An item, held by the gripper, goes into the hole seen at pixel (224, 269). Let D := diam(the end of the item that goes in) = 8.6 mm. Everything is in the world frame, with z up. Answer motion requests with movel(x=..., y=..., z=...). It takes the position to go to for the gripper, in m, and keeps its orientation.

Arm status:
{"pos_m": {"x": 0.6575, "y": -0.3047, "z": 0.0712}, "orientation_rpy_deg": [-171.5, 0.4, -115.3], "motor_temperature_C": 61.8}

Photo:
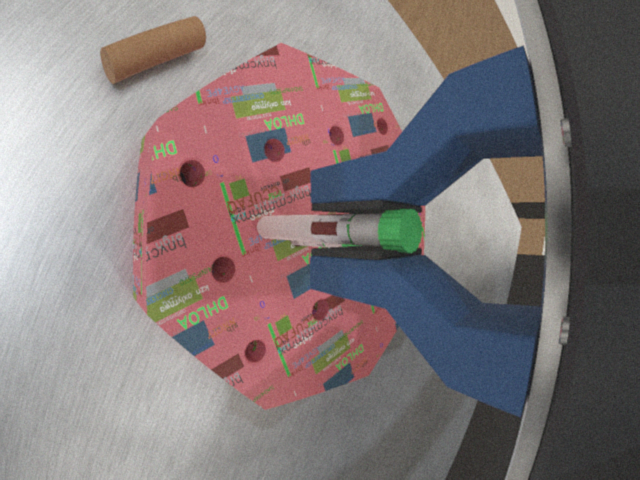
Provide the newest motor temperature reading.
61.8 C
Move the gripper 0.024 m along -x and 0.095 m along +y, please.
movel(x=0.6335, y=-0.2097, z=0.0712)
